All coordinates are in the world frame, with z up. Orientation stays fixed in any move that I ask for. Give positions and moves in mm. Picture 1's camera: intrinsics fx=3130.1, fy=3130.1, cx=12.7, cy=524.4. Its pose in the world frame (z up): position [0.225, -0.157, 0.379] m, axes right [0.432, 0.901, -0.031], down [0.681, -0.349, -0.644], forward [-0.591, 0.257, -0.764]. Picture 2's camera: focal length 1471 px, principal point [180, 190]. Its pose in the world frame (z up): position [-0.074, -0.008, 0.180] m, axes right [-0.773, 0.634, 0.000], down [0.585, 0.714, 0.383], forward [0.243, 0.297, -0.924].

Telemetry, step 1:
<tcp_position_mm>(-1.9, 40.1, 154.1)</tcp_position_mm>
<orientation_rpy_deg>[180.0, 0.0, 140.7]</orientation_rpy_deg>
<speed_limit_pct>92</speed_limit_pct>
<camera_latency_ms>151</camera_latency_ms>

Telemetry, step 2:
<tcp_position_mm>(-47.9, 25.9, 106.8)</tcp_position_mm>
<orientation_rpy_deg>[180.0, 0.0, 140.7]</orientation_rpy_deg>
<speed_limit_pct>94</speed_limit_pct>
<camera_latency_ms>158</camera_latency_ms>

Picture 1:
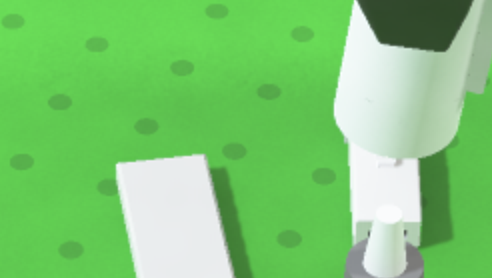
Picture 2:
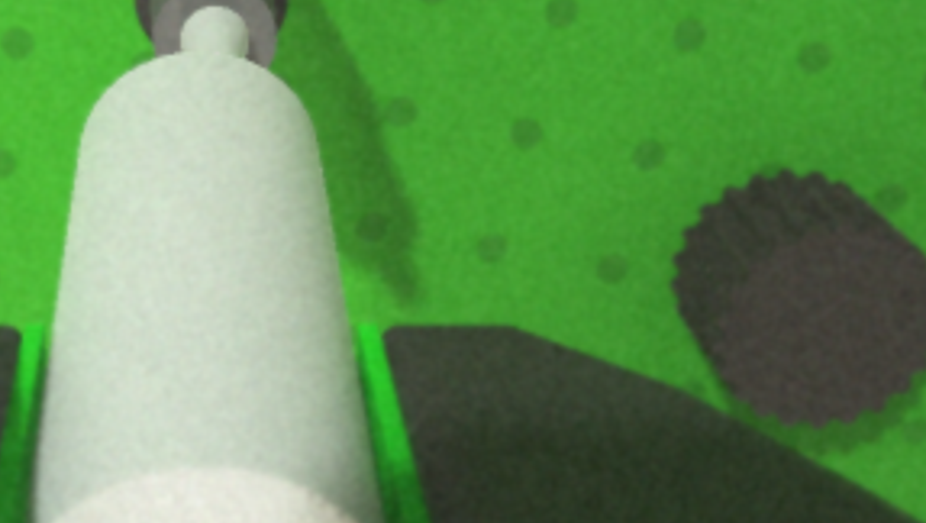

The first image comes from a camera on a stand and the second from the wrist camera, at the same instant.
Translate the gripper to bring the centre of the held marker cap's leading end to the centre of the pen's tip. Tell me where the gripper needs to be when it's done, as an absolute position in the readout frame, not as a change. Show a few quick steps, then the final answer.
Now at (-47.9, 25.9, 106.8)
Move by (-1.4, 1.2, -20.7)
x: -47.9 - 1.4 = -49.3
y: 25.9 + 1.2 = 27.1
z: 106.8 - 20.7 = 86.1
Answer: (-49.3, 27.1, 86.1)
